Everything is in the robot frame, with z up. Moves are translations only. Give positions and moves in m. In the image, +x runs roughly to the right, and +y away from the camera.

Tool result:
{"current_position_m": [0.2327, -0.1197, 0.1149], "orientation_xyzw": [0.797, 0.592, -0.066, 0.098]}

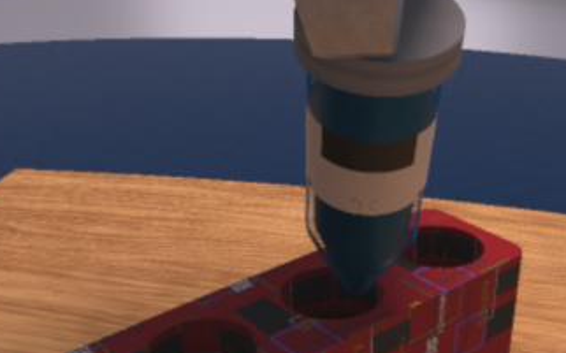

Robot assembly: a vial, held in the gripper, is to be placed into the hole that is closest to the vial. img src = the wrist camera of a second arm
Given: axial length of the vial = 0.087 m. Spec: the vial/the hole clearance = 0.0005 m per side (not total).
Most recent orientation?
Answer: [0.797, 0.592, -0.066, 0.098]
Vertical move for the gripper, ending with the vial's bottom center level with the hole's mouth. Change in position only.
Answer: [0.0000, 0.0000, -0.0032]
